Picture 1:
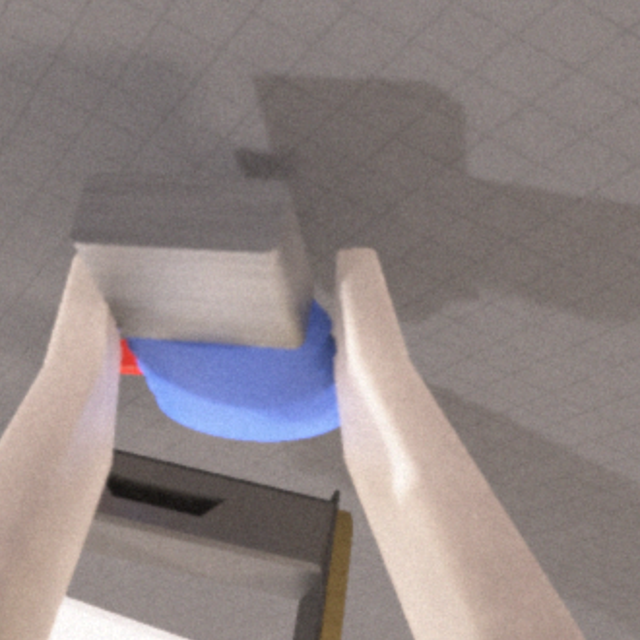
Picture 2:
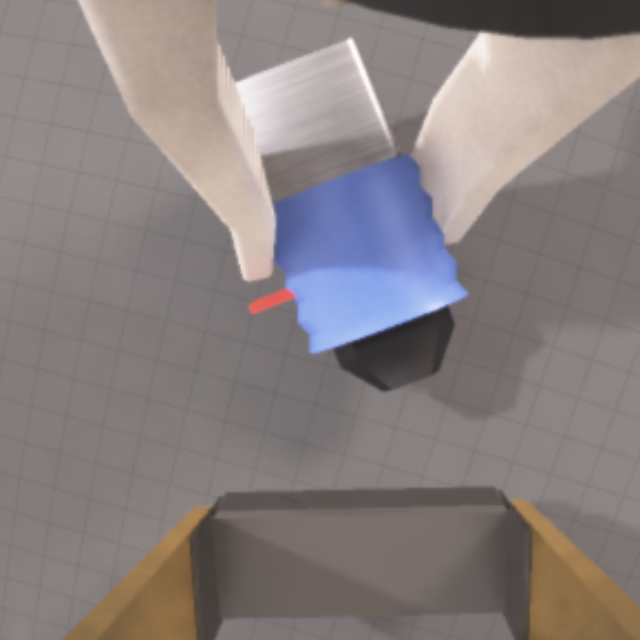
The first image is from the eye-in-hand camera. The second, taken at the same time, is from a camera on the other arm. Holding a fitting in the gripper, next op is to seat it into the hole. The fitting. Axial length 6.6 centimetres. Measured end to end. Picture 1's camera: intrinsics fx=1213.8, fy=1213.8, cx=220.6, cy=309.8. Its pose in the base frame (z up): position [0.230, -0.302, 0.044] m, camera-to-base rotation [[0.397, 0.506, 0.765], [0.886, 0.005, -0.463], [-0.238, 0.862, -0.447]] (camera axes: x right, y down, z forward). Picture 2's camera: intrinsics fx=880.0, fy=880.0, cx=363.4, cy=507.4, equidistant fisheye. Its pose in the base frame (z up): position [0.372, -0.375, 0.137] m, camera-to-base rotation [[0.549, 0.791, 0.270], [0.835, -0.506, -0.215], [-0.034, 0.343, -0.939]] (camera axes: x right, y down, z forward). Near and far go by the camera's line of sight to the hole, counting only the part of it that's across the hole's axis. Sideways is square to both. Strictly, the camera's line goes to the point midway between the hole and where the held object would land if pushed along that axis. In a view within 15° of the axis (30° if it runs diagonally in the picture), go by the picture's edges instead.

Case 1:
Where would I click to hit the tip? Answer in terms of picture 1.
x=264, y=433

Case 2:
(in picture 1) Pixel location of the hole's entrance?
x=159, y=494

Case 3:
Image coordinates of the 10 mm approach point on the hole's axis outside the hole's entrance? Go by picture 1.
x=164, y=477

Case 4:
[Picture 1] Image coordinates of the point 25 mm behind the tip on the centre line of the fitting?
x=238, y=365

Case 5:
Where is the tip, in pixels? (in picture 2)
x=411, y=382

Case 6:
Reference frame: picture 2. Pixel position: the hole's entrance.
x=338, y=498

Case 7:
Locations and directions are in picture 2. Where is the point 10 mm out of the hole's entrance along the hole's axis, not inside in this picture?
x=336, y=449

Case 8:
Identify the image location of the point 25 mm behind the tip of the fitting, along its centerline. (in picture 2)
x=366, y=263

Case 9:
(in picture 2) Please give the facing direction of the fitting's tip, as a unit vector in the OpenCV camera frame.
[0.36, 0.89, 0.29]

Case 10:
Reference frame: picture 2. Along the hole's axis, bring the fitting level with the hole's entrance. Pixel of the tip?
x=412, y=485

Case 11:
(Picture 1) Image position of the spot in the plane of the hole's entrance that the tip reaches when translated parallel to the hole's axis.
x=245, y=474

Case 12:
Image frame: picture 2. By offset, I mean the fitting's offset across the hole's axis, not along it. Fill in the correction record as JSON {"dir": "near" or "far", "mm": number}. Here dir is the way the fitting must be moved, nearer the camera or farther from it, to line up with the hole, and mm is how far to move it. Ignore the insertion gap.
{"dir": "near", "mm": 8.0}

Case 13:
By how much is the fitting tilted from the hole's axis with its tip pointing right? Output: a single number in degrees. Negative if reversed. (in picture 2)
20

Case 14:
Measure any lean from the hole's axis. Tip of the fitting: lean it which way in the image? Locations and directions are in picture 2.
Left

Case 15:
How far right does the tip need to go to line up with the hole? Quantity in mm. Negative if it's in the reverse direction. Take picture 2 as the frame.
-14.7

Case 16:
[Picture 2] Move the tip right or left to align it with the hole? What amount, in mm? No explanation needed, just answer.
14.7 mm left

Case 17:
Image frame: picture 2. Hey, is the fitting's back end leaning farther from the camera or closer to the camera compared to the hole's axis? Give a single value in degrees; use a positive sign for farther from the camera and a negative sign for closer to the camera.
0
